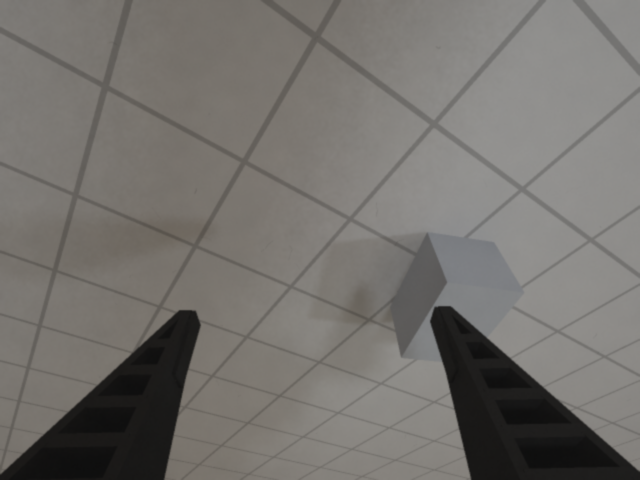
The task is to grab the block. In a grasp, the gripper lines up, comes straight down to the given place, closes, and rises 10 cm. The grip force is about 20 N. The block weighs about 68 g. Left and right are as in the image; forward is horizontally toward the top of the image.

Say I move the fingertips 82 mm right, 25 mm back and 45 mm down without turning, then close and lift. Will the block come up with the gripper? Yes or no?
Yes
